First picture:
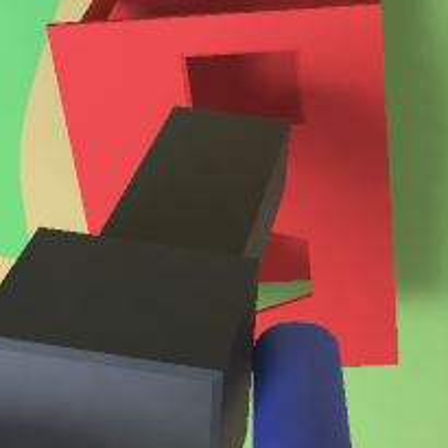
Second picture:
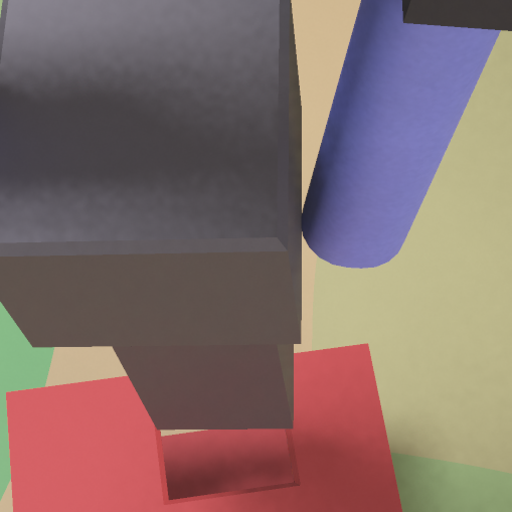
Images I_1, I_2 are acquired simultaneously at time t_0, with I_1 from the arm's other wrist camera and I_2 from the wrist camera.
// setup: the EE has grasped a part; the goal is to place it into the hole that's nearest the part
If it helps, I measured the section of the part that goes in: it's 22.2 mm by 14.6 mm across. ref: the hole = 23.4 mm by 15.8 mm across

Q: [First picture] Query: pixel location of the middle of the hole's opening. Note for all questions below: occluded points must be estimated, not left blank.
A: (243, 89)

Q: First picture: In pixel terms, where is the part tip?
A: (231, 145)

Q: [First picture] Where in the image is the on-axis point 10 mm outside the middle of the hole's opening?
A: (239, 108)

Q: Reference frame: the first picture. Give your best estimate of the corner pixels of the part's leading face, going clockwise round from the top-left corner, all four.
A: (181, 109), (285, 123), (280, 180), (180, 166)

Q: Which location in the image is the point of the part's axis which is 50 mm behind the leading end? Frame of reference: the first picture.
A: (168, 287)

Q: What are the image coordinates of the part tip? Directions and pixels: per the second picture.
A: (226, 388)

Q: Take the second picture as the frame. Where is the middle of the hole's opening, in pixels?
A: (225, 448)

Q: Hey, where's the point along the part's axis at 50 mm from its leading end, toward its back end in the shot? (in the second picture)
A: (186, 265)

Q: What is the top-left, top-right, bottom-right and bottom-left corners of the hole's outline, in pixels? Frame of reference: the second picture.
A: (158, 417), (280, 400), (294, 480), (168, 499)

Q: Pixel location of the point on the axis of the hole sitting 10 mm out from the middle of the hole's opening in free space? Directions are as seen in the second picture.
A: (225, 432)

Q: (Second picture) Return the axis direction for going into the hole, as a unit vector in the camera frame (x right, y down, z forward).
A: [-0.02, 0.45, 0.89]

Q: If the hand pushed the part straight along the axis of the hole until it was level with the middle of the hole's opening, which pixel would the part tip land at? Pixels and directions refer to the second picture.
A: (227, 442)

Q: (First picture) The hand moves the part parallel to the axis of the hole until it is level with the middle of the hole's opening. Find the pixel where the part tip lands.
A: (244, 84)

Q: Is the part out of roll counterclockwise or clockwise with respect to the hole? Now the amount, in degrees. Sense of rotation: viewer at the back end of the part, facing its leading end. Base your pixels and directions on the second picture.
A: Clockwise, 10°

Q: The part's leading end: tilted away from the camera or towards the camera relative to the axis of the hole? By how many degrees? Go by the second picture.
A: Away, 1°

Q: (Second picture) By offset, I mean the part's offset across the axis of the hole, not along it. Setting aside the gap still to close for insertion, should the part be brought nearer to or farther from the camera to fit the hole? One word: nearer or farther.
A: nearer

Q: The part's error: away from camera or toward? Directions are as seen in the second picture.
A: Away from the camera.

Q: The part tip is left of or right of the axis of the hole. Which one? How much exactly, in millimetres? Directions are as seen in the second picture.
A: Right, 0.3 mm

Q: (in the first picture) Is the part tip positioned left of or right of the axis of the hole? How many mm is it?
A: Right, 0.1 mm

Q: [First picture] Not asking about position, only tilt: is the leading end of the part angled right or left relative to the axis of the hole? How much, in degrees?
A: Right, 6°

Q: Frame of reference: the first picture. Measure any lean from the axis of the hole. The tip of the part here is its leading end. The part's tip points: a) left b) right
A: b
